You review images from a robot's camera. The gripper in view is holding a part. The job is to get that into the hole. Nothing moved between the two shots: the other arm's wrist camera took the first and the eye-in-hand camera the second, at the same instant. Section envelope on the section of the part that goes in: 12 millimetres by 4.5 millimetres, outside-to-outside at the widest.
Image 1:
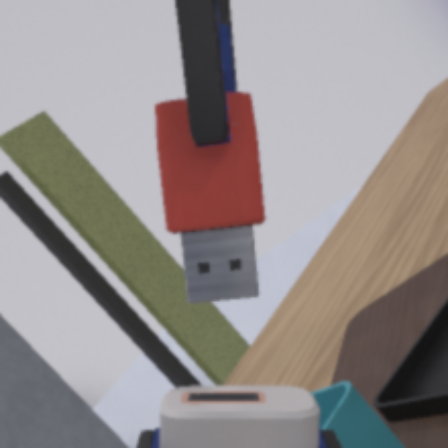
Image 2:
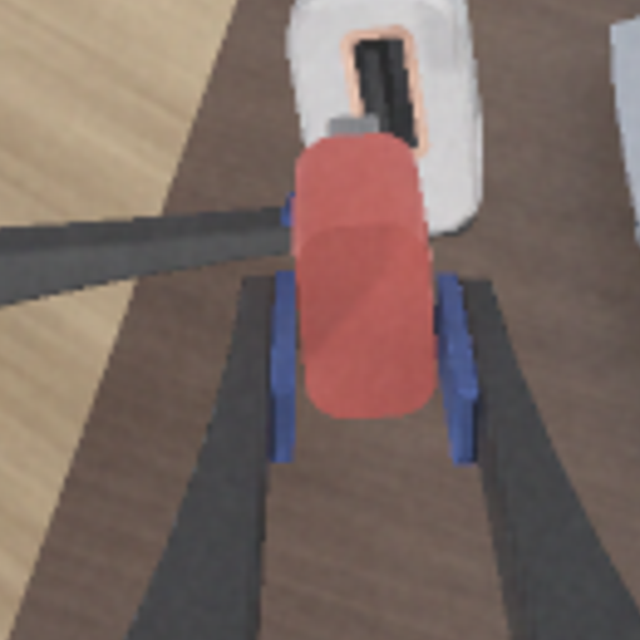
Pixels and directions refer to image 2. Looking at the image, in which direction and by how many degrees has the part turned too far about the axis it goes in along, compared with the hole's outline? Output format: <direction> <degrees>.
clockwise 4

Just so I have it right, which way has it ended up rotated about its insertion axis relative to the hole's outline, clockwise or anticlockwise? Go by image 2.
Clockwise

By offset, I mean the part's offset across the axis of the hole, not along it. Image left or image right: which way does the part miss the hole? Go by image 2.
Image left

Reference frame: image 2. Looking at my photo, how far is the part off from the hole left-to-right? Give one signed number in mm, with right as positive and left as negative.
-2 mm

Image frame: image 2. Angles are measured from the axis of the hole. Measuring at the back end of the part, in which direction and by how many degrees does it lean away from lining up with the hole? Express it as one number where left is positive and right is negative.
-4°

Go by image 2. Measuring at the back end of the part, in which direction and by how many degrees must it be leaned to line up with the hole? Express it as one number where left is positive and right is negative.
+4°

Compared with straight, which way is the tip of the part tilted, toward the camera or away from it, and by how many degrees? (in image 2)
Away from the camera, 7°

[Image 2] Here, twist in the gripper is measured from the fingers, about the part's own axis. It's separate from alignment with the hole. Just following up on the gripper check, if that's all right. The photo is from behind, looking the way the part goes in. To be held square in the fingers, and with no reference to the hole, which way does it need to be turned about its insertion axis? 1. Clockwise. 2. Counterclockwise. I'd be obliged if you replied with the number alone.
1

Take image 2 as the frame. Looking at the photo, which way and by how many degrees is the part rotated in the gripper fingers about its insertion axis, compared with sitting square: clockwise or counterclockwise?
counterclockwise, 5°
